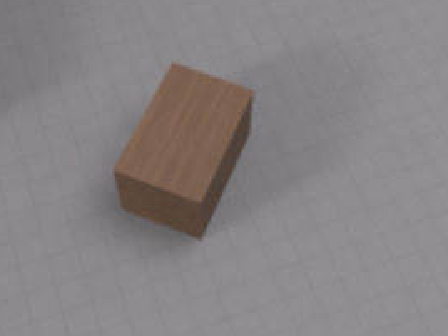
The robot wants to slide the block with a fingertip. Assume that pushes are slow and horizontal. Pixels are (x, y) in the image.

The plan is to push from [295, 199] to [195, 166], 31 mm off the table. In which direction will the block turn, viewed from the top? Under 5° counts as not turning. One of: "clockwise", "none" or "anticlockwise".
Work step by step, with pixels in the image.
In the image, it goes mostly left.
The center of mass is at [186, 150]. Projected to the push's height, it's at [186, 140].
The push's line passes below the center of mass.
Pushing left, below the center of mass, turns it clockwise.
Answer: clockwise
